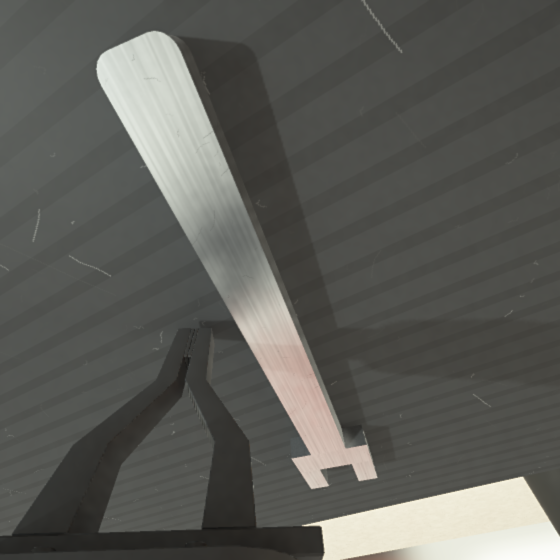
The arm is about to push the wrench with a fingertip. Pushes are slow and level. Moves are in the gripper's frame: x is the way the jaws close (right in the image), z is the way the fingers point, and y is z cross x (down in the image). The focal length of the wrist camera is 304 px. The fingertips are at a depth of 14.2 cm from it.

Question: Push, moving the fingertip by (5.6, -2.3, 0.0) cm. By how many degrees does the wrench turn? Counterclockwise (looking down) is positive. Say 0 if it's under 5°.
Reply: -19

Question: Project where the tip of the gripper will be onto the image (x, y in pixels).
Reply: (320, 297)

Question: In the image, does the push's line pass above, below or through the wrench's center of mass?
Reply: Above it
